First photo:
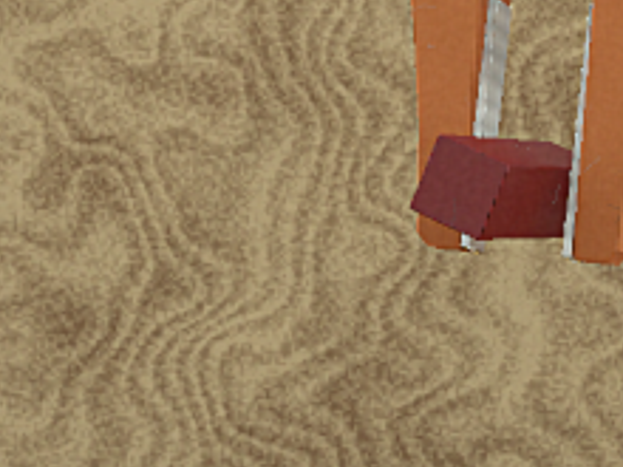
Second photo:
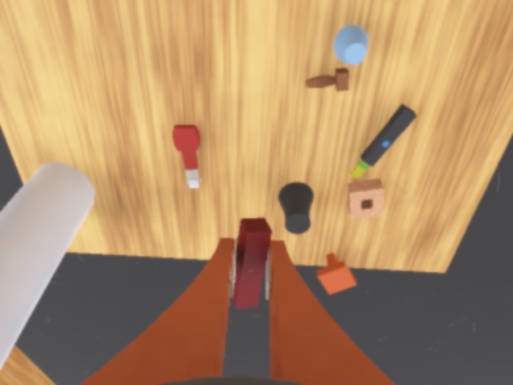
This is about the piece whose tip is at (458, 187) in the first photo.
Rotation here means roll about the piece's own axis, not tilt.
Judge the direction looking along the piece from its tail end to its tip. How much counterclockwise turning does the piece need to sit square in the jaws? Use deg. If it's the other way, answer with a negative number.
-18
